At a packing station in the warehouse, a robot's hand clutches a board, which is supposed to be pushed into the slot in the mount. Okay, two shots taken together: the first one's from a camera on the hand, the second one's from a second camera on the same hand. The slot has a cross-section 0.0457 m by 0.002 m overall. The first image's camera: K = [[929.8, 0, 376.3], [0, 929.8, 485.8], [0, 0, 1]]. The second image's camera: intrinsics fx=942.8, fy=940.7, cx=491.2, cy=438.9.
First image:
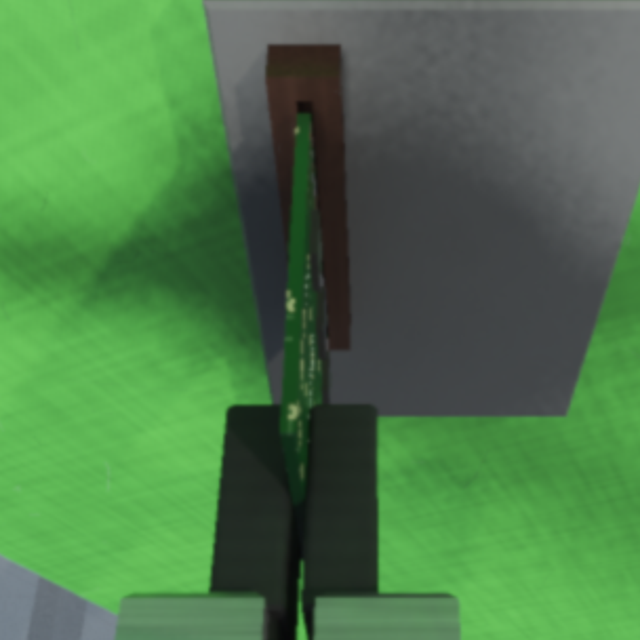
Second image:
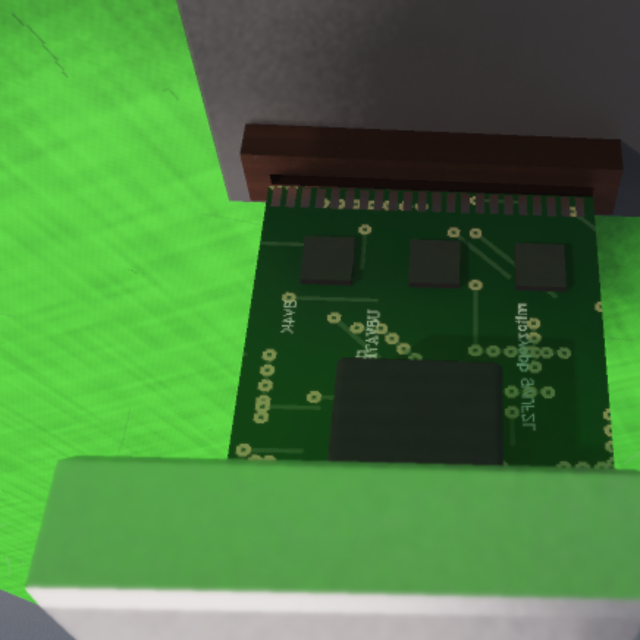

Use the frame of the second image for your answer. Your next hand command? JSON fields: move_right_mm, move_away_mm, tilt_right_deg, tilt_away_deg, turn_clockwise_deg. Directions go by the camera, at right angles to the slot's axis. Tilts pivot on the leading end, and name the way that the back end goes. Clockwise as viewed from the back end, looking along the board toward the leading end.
{"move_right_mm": 0.1, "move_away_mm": 0.0, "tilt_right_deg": 0, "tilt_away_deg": 0, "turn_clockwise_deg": 0}
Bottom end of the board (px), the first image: (314, 245)
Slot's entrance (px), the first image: (315, 236)
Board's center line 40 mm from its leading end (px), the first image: (305, 490)
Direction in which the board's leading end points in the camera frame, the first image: [0.00, -0.87, 0.49]
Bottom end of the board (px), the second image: (432, 194)
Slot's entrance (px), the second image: (433, 185)
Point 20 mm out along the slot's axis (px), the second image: (428, 298)
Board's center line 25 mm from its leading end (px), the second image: (427, 339)
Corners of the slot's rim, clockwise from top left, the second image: (269, 174), (594, 187), (592, 197), (271, 184)
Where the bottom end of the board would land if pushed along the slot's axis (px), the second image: (432, 185)
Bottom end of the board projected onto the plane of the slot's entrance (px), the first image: (315, 236)
